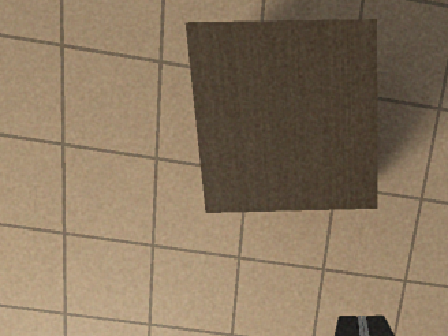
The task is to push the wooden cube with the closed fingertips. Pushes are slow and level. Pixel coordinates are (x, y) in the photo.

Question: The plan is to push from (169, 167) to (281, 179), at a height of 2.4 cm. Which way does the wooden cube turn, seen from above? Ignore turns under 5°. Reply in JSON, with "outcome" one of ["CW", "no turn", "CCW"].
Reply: {"outcome": "CCW"}

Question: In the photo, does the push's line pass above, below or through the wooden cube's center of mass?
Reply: Below it

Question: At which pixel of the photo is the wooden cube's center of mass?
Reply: (295, 124)
